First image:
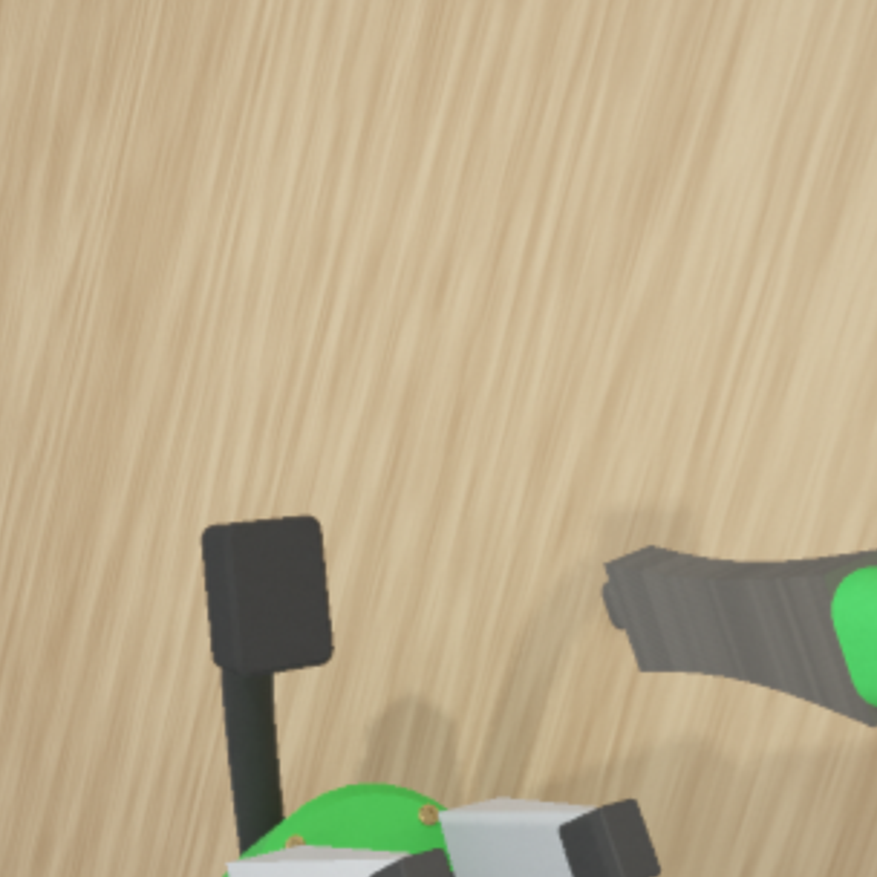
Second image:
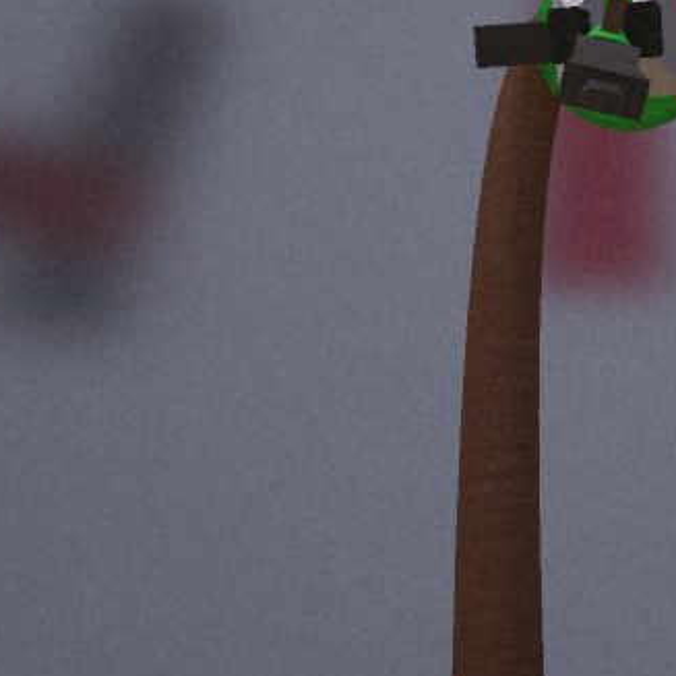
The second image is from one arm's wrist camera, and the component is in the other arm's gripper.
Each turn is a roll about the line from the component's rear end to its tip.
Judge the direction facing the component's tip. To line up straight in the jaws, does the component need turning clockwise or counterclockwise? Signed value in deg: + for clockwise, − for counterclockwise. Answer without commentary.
-18
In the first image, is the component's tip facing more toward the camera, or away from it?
away
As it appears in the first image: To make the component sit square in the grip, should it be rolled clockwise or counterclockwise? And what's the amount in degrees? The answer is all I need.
clockwise, 18 degrees
